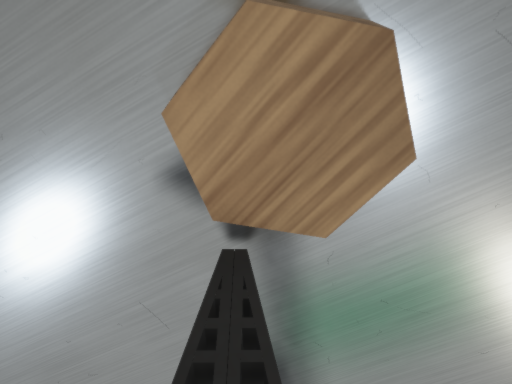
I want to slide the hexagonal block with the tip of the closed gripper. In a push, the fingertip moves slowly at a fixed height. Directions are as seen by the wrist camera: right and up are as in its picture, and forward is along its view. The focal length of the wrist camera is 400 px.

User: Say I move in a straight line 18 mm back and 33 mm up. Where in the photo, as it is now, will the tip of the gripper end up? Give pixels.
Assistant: (233, 165)

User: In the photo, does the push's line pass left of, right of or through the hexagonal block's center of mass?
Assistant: Left of it

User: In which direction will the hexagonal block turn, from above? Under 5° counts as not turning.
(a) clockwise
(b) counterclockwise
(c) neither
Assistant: a

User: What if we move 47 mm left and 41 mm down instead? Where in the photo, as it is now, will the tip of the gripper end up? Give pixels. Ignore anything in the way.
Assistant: (102, 375)

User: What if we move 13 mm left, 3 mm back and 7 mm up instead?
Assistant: (196, 242)
